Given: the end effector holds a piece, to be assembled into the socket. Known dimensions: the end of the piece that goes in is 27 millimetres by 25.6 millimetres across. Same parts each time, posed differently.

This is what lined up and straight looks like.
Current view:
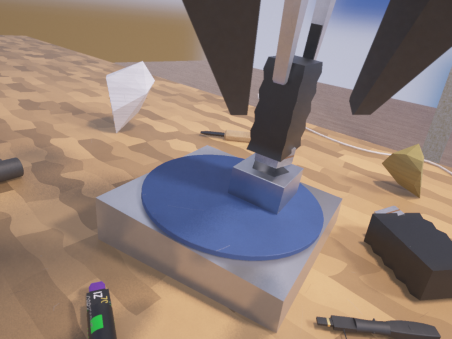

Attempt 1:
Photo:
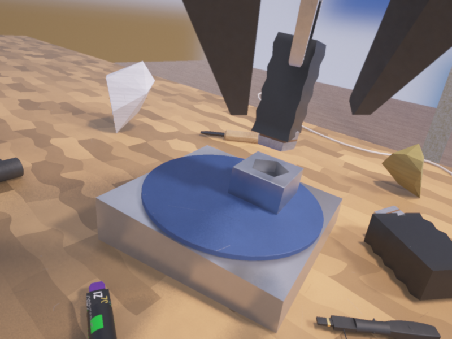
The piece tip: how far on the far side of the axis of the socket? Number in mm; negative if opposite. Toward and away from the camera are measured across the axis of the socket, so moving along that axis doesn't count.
-2.7

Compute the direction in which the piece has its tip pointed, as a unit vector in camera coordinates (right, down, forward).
[-0.21, 0.91, 0.36]

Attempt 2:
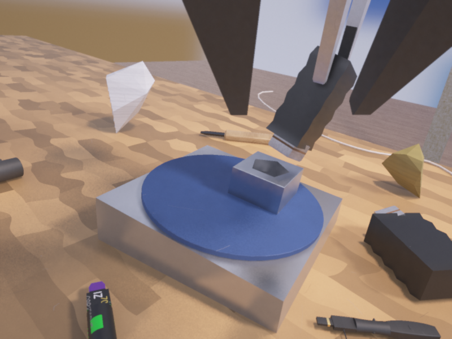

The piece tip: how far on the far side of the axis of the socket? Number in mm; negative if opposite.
3.0

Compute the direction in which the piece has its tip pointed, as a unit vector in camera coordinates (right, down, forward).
[-0.49, 0.84, 0.25]

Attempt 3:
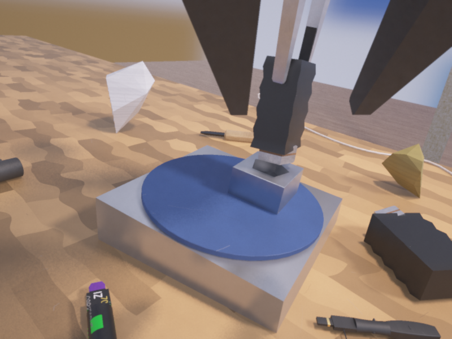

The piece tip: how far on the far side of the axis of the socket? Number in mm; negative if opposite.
6.0

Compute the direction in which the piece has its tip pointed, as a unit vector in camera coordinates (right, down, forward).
[-0.13, 0.95, 0.29]

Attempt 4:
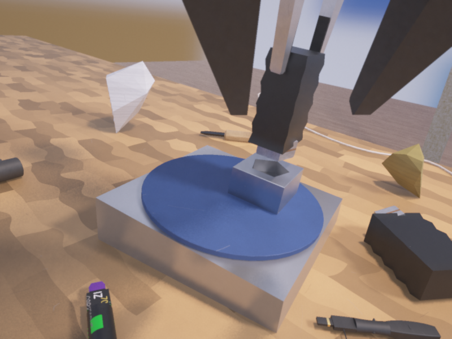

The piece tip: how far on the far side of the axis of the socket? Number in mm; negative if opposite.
0.0

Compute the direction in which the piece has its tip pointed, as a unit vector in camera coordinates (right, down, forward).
[-0.17, 0.88, 0.44]

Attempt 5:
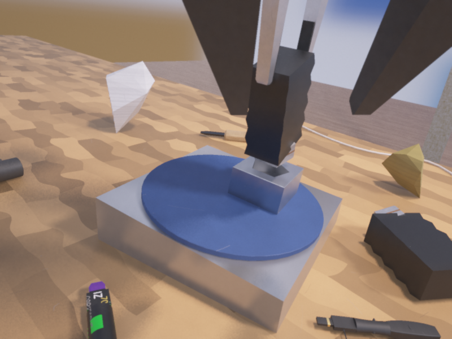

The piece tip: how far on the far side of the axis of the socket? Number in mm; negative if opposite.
0.0

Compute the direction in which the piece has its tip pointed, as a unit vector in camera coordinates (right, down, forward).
[0.00, 0.76, 0.65]

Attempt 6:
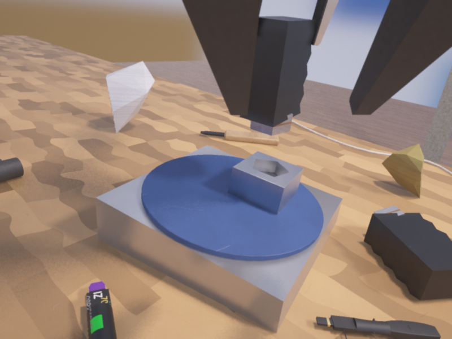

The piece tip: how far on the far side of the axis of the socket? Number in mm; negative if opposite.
1.9

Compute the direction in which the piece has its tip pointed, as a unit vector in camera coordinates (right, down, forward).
[-0.07, 0.88, 0.47]
